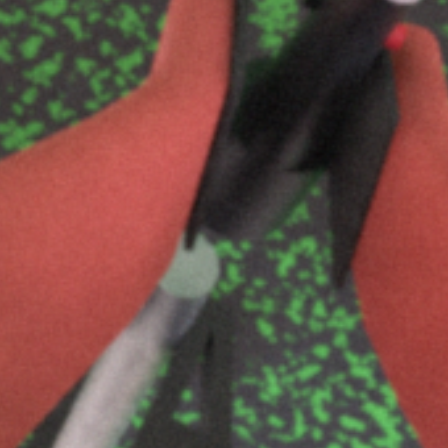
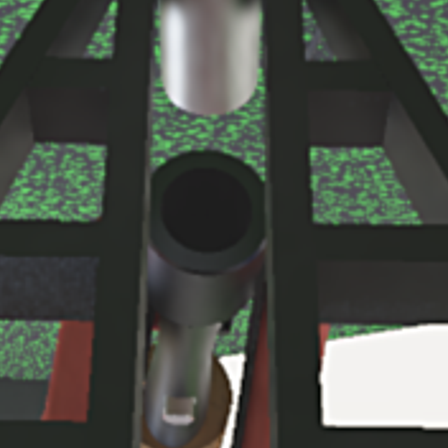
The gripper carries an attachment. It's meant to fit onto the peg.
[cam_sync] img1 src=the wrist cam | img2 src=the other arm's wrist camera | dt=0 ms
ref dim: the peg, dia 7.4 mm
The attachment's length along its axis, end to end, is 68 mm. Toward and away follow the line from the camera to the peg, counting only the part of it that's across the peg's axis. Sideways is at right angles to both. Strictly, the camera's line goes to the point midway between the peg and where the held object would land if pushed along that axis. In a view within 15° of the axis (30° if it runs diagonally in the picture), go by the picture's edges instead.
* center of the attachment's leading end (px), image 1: [234, 184]
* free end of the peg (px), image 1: [184, 264]
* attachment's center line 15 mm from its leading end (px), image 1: [295, 100]
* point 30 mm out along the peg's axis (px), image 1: [269, 116]
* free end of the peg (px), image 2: [209, 73]
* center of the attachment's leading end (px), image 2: [206, 209]
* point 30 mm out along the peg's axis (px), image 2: [209, 247]
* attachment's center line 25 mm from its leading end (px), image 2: [190, 311]
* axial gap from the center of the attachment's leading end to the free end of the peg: 19.7 mm
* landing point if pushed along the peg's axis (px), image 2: [206, 89]
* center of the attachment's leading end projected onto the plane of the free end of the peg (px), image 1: [181, 276]
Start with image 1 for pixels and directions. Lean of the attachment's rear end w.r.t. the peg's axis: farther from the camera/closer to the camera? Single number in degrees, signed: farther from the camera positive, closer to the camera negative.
4
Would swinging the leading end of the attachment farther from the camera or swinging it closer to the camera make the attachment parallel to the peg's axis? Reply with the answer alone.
farther
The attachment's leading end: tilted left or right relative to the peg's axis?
left
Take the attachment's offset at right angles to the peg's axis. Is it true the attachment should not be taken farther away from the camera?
No
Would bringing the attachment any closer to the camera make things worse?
Yes
